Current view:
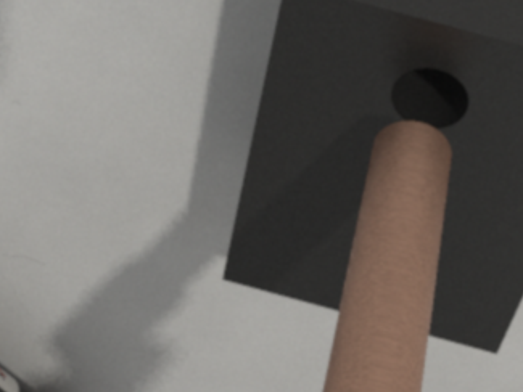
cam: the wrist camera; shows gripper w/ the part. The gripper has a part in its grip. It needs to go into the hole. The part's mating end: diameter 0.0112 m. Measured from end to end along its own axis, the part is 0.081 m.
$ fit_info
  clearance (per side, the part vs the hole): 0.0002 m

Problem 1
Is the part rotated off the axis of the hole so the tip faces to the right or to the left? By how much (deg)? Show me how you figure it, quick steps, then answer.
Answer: Tip at (412, 150)
30 mm back along its center line: (385, 313)
If it were straight, that would be at (382, 311)
The difference has a component of 2.6 px to the right
At about 8.16 px/mm, that's 2.6 / 8.16 = 0.3 mm
Its rear end leans asin(0.3 / 30) = 1° that way, so its tip points to the left
=> Left, 1°
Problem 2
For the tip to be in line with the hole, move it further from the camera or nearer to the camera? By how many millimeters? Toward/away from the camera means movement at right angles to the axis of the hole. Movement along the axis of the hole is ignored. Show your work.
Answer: Tip at (412, 150), hole at (429, 99)
Gap along the axis ≈ 9.5 mm
Pushed straight in, it lands at (419, 109)
Its miss has a component of 11.7 px further from the camera
Scale that way ≈ 5.17 px/mm
Offset = 11.7 / 5.17 = 2.3 mm
=> Nearer, 2.3 mm
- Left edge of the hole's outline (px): (391, 92)
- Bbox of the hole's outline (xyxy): [391, 67, 468, 129]
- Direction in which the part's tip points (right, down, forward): [0.15, -0.59, 0.79]
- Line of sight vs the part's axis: 42°
